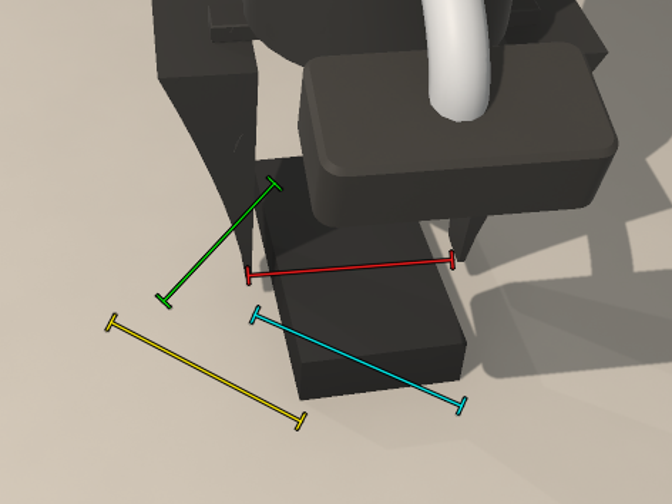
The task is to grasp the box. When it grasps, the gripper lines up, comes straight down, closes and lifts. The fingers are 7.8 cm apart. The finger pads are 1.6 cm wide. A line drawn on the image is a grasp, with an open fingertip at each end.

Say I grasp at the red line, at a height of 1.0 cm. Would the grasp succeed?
Yes
